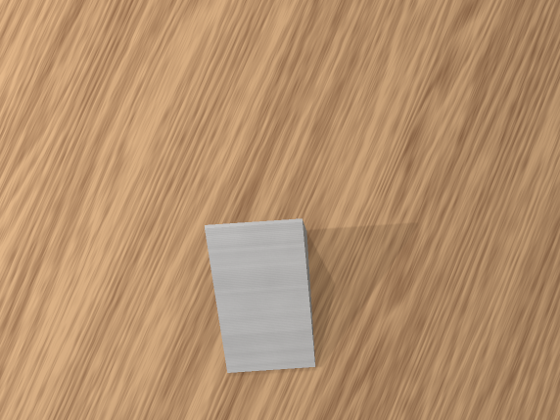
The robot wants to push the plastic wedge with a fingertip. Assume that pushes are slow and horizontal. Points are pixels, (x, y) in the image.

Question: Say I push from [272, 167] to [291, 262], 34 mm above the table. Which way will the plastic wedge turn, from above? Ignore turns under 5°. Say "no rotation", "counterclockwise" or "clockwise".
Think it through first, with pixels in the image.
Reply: In the image, it goes mostly down.
The center of mass is at [263, 279]. Projected to the push's height, it's at [259, 277].
The push's line passes right of the center of mass.
Pushing down, right of the center of mass, turns it clockwise.
Answer: clockwise
